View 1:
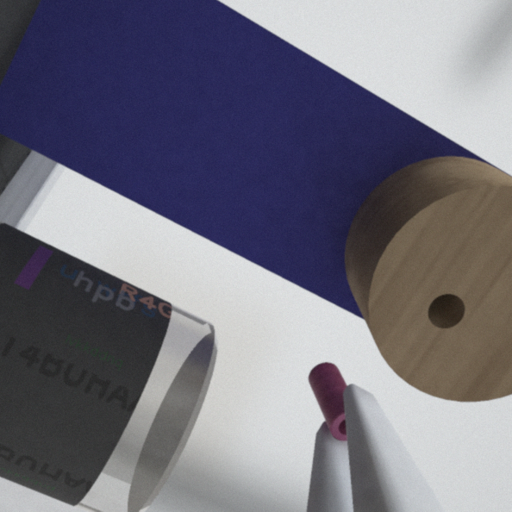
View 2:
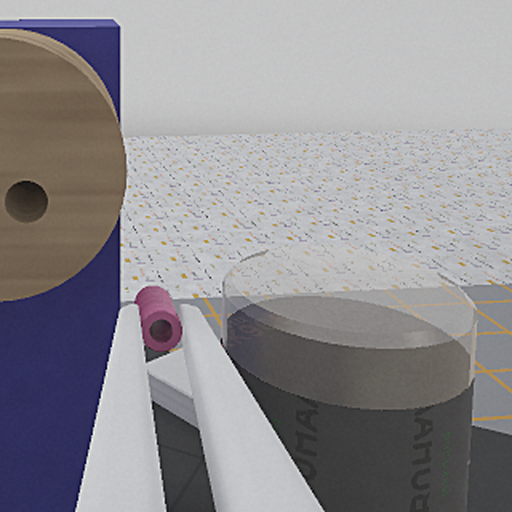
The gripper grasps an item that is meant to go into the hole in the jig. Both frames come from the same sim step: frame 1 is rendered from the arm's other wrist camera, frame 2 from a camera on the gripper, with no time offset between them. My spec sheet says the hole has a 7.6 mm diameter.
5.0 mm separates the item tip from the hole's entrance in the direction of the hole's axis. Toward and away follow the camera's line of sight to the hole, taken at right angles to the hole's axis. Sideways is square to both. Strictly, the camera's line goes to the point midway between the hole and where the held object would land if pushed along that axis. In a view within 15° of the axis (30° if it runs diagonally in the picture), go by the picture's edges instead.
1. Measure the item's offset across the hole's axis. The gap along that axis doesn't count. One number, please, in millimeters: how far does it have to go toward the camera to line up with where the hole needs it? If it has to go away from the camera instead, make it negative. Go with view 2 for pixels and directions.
+17.1 mm
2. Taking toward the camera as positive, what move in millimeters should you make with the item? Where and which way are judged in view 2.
17.1 mm
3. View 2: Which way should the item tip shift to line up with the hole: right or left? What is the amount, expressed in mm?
21.4 mm left
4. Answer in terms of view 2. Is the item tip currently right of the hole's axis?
yes
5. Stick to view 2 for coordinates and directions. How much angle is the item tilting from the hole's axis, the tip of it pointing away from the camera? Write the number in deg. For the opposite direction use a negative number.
9
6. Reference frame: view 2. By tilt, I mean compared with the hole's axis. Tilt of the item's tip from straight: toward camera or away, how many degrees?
Away, 9°
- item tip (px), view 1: (324,376)
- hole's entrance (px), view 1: (446,311)
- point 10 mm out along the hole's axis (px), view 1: (464,334)
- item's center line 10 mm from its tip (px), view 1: (339,408)
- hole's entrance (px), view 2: (26,201)
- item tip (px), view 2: (153,304)
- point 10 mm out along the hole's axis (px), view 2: (21,219)
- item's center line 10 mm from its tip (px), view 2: (158,321)
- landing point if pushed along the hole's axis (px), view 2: (150,292)
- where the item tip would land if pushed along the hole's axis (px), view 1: (320,363)
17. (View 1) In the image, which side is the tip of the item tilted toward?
Left
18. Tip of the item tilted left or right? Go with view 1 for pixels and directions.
Left
